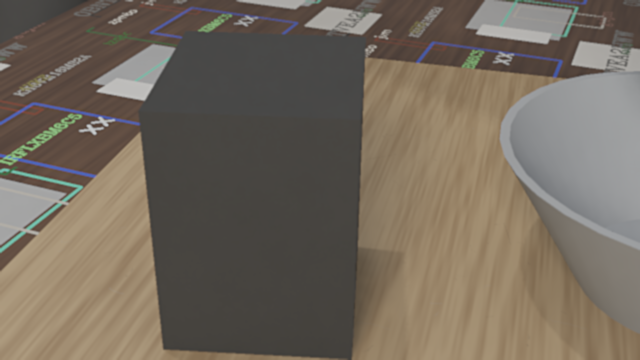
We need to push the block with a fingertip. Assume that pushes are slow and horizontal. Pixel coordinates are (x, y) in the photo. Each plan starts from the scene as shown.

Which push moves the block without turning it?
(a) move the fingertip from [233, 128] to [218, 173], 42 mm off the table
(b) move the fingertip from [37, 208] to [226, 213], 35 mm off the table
(b)

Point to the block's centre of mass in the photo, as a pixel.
[266, 190]
